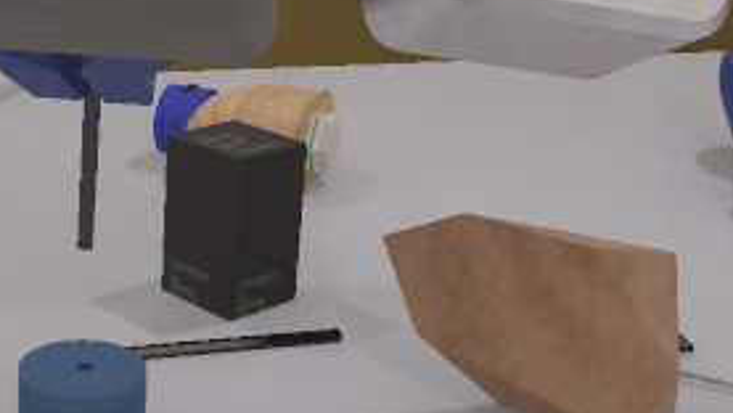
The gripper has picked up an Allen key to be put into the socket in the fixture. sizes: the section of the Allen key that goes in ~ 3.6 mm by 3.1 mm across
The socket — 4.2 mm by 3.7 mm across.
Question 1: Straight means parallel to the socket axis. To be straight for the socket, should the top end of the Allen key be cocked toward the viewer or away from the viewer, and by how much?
Away from the viewer, 5°
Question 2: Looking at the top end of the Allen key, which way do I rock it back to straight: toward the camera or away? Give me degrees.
Away from the camera, 5°
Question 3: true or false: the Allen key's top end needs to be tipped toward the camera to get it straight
false
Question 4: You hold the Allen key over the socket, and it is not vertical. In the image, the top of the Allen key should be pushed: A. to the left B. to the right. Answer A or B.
A
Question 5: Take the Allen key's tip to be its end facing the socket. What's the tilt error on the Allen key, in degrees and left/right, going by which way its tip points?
2° left
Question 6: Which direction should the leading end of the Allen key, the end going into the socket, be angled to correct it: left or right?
right
